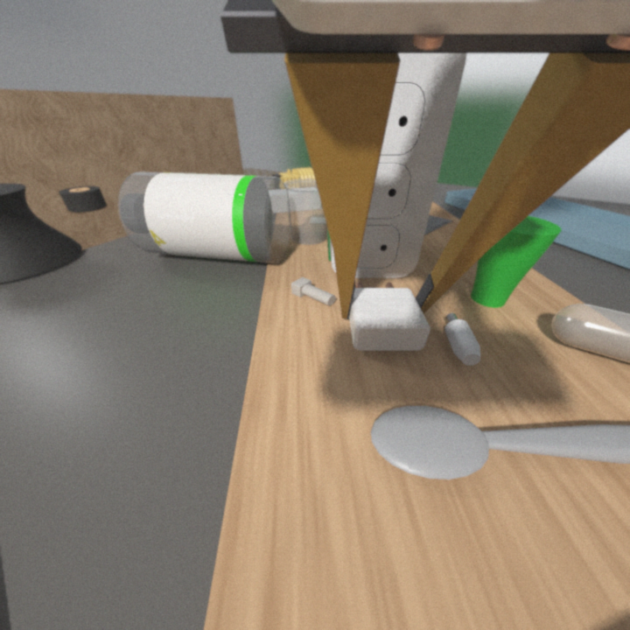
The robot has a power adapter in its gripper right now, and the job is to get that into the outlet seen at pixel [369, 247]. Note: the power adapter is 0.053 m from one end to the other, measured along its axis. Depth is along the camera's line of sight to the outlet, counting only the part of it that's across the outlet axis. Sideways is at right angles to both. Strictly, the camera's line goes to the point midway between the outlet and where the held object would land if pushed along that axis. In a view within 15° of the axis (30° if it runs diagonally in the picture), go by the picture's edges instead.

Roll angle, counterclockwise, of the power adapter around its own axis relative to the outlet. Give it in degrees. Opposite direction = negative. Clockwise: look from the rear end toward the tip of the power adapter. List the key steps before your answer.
Across its tip, its midline runs from (355, 284) to (392, 284)
Matched to the outlet, that would run from (355, 284) to (392, 284)
So it's rolled about 0°
Answer: 0
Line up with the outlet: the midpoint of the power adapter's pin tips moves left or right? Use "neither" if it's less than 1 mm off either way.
Right
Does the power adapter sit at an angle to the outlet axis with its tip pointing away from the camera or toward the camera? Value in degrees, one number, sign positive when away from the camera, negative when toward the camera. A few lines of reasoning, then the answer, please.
If it were straight, the power adapter would be seen about 32° from end-on
It's seen about 32° from end-on
Its rear end leans 32 - 32 = 0°
Answer: 0
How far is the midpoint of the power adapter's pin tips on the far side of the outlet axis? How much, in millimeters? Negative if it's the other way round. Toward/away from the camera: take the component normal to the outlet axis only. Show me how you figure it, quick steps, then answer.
Tip at (373, 284), outlet at (369, 247)
Gap along the axis ≈ 25.7 mm
Pushed straight in, it lands at (367, 266)
Its miss has a component of 16.8 px away from the camera
Scale that way ≈ 1.29 px/mm
Offset = 16.8 / 1.29 = 13.0 mm
Answer: 13.0
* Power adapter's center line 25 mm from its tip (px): (381, 307)
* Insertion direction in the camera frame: [0.00, -0.61, 0.80]
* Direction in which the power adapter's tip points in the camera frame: [0.00, -0.61, 0.80]
